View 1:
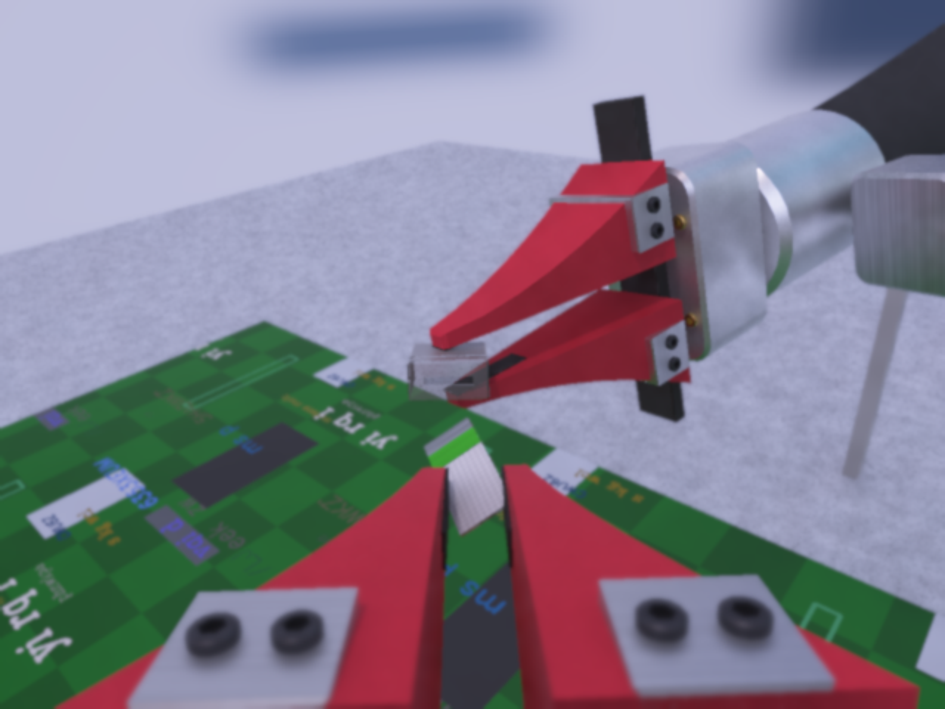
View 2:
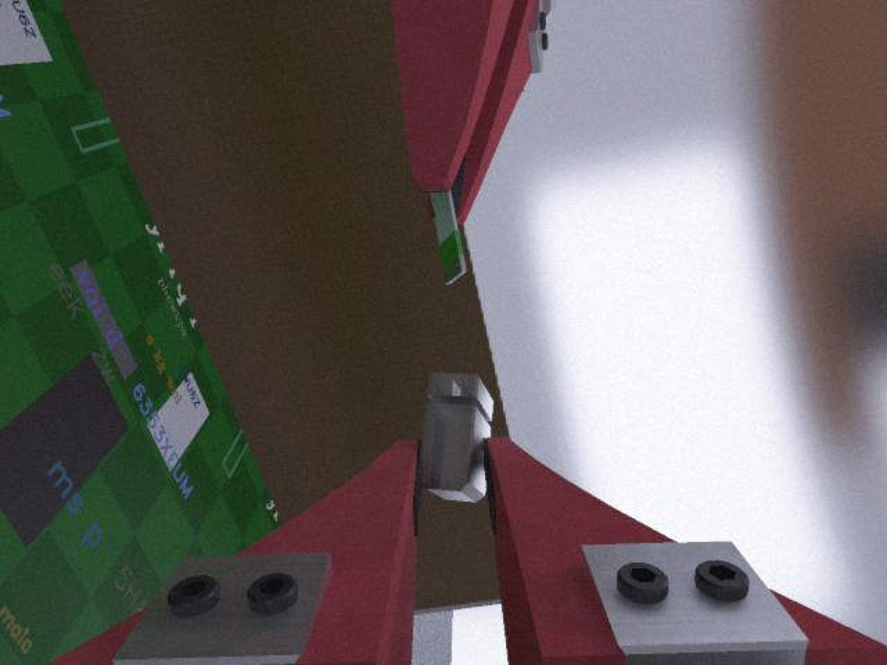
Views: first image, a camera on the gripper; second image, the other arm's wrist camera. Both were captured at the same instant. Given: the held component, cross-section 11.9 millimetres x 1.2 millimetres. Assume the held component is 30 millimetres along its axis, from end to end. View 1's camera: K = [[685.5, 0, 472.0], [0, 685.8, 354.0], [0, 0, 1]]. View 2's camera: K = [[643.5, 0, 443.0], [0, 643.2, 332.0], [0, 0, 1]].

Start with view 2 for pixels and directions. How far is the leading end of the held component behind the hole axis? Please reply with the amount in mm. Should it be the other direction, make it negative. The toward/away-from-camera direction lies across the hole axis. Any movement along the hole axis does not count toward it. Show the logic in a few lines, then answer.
View 2: tip at [455, 278], hole at [463, 387]
View 1: tip at [447, 433], hole at [448, 381]
Let g be the gap along the axis, d the offset away from view 2's camera, and s the offset to the right in view 2
s ≈ -4.5 mm
In view 2 it looks 25.8 mm out along the axis: 0.97 g - 0.26 d = 25.8
In view 1 it looks 0.7 mm across the axis (right is positive): -0.94 d - 0.35 s = 0.7
Solving: g = 26.8 mm, d = 0.9 mm
Final answer: +0.9

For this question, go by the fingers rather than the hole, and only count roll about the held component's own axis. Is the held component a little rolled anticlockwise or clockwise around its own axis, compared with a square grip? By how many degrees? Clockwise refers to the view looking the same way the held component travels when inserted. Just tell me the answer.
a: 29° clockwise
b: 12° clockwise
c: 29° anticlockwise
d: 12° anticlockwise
c

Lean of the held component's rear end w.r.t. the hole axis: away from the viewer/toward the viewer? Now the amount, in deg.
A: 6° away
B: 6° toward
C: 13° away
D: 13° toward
D

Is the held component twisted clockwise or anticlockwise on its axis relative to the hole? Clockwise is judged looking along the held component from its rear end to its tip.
Anticlockwise
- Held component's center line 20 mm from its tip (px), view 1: [471, 486]
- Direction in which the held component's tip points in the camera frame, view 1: [-0.28, -0.44, 0.85]
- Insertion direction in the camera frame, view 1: [-0.01, -0.24, 0.97]
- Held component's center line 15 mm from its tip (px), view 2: [445, 218]
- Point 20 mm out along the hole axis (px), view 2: [471, 305]
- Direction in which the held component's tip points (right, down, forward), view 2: [0.18, 0.98, -0.13]
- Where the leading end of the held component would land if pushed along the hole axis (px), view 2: [443, 385]
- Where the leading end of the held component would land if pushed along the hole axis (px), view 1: [449, 397]

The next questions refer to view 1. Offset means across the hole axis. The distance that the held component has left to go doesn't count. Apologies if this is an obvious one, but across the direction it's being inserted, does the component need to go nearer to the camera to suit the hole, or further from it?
nearer

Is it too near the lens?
No
